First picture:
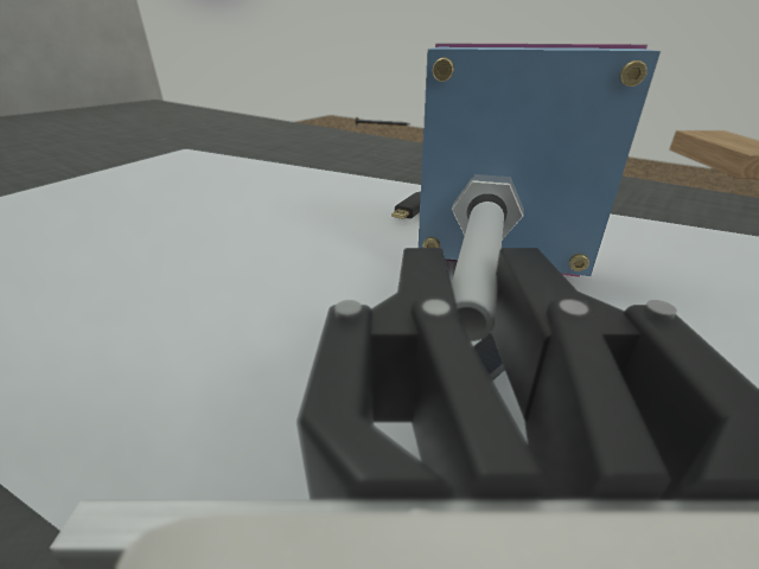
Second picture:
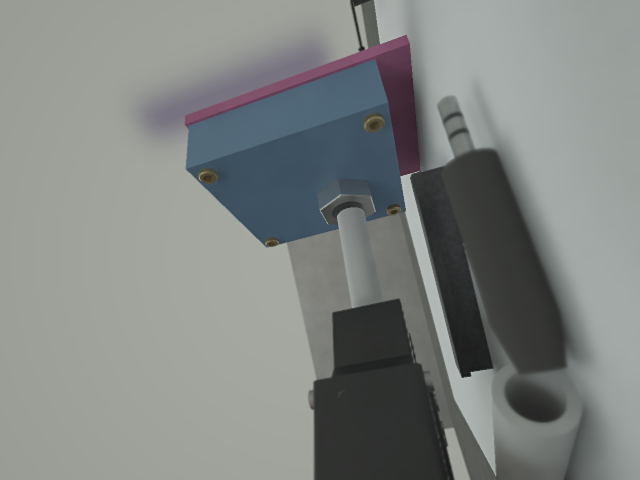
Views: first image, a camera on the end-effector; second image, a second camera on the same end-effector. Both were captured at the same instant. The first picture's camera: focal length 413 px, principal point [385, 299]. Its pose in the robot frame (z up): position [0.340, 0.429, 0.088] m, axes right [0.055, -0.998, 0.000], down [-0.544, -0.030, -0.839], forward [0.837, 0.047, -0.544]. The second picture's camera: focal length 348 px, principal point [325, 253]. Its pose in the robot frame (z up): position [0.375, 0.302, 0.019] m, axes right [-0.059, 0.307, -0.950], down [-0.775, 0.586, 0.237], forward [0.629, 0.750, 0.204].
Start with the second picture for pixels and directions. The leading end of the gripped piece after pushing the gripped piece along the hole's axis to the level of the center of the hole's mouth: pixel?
[349, 210]
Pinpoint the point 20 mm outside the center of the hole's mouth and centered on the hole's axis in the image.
[356, 254]
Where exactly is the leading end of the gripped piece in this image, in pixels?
[350, 215]
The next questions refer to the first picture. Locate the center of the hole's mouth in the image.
[486, 212]
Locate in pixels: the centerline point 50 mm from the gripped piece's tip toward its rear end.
[473, 292]
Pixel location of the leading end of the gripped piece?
[486, 217]
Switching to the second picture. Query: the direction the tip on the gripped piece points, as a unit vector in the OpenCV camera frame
[-0.12, -0.88, 0.46]
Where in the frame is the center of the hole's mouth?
[348, 211]
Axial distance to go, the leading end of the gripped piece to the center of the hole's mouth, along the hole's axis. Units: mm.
2.4 mm
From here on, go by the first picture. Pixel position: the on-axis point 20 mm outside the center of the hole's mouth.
[482, 236]
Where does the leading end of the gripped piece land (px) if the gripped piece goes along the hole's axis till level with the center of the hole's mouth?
[487, 215]
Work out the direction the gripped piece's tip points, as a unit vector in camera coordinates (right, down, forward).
[0.27, -0.53, 0.81]
